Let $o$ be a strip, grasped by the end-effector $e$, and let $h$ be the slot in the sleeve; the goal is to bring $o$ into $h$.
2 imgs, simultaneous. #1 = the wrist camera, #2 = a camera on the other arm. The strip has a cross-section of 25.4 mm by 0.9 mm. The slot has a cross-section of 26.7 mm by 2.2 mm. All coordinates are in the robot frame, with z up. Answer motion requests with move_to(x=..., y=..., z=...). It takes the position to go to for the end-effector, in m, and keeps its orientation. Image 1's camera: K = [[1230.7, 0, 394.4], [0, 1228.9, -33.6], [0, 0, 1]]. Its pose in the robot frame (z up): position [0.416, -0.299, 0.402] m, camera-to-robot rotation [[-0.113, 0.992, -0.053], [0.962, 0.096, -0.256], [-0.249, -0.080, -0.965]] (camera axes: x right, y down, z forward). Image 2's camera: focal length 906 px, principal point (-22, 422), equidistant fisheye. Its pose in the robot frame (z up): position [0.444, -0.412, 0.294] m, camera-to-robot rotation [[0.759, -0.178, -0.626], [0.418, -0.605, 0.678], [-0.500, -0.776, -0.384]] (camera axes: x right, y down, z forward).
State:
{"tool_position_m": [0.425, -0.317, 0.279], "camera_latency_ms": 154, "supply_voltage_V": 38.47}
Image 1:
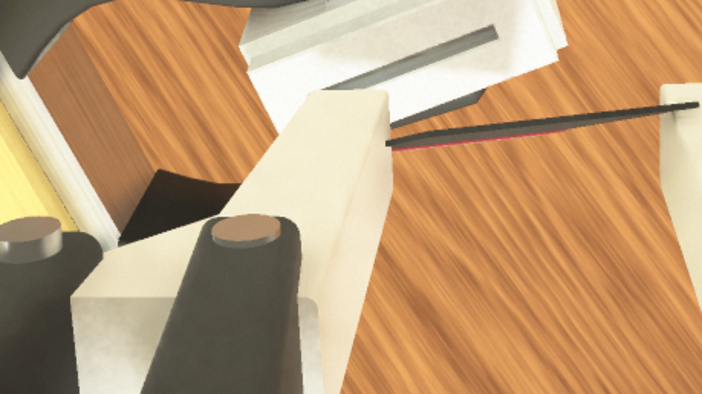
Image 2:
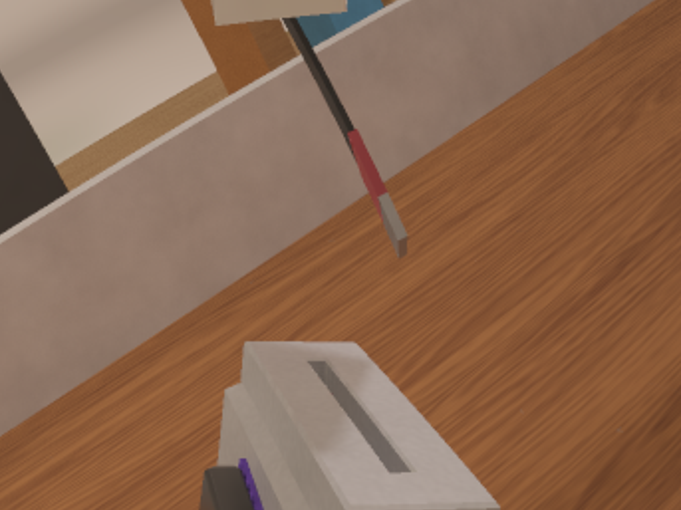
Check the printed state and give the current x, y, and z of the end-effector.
[0.425, -0.317, 0.279]
